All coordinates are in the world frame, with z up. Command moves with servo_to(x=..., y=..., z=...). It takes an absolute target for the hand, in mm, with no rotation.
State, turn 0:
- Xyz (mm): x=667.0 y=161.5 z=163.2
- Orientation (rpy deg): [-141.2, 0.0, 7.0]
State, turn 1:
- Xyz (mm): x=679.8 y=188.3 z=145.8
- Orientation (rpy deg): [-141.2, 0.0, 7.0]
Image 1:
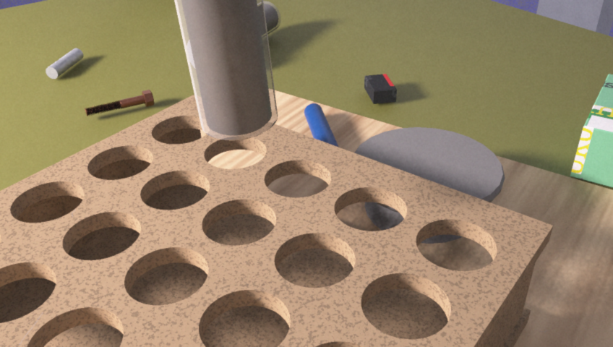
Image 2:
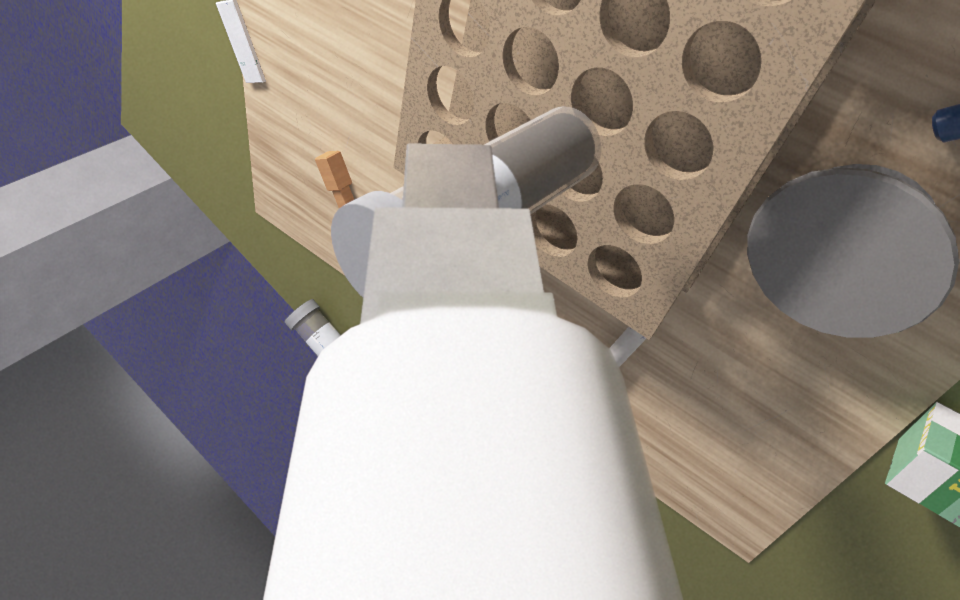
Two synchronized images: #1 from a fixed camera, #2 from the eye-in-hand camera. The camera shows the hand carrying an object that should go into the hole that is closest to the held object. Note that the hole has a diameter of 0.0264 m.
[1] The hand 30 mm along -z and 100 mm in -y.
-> servo_to(x=679.8, y=88.3, z=115.8)
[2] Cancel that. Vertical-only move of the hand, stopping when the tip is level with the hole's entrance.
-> servo_to(x=679.8, y=188.3, z=109.7)
